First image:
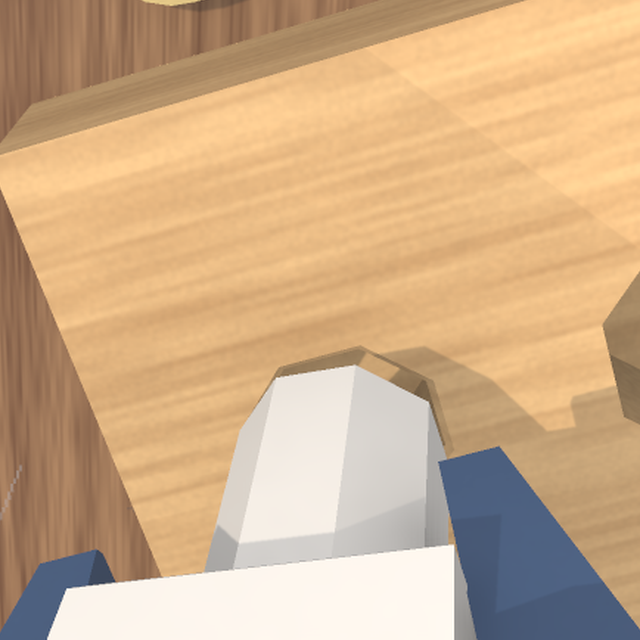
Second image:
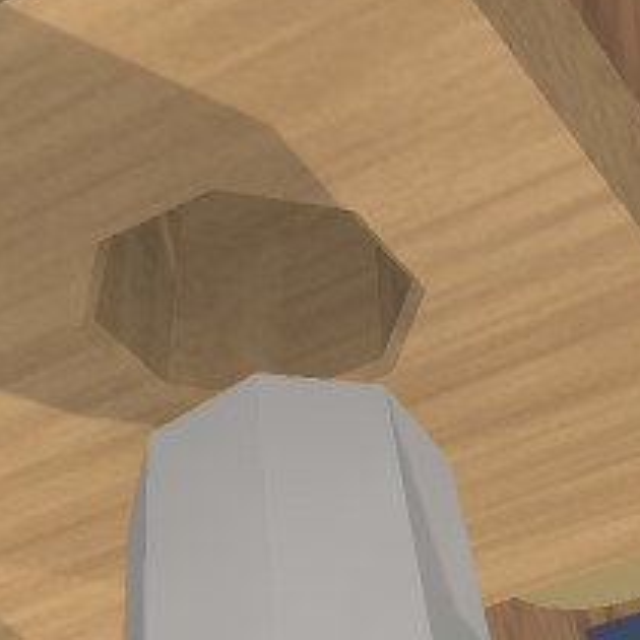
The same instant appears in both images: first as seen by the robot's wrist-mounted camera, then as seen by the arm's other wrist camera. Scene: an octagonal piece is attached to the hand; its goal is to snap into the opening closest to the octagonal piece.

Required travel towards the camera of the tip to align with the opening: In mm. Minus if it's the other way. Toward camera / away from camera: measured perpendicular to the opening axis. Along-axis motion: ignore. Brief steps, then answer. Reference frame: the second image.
The second image: tip at (288, 494), opening at (251, 310)
The first image: tip at (343, 447), opening at (347, 440)
Let g be the gap along the axis, d the offset away from the second image's camera, and s the offset to the right in the second image
s ≈ 2.6 mm
In the second image it looks 10.4 mm out along the axis: 0.78 g + 0.62 d - 0.01 s = 10.4
In the first image it looks 0.6 mm out along the axis: 0.57 g - 0.76 d - 0.32 s = 0.6
Solving: g = 9.3 mm, d = 5.1 mm
Answer: 5.1

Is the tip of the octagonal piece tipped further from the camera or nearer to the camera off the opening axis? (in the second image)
Further

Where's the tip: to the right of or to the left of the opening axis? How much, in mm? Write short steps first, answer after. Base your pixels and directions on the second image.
Tip at (288, 494), opening at (251, 310)
Gap along the axis ≈ 9.3 mm
Pushed straight in, it lands at (290, 362)
Its miss has a component of 40.7 px to the right
Scale that way ≈ 15.78 px/mm
Offset = 40.7 / 15.78 = 2.6 mm
Answer: 2.6 mm right

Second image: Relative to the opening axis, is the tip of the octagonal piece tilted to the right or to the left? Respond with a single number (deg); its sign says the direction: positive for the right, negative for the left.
-5
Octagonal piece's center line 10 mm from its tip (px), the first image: (332, 532)
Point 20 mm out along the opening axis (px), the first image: (359, 579)
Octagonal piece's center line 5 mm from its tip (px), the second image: (295, 565)
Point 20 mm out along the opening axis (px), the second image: (237, 630)
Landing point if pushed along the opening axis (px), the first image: (339, 392)

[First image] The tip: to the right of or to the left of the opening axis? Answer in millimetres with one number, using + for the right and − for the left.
-0.4

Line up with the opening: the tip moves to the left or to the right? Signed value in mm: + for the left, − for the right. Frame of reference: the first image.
-0.4

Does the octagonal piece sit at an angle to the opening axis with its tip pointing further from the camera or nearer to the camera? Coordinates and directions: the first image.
Nearer

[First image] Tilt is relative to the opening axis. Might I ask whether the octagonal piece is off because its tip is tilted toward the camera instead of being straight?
Yes

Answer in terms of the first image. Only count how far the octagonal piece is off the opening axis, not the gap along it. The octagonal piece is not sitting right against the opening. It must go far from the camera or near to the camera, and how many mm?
Far from the camera, by 5.7 mm.

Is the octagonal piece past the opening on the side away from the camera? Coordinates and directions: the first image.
No
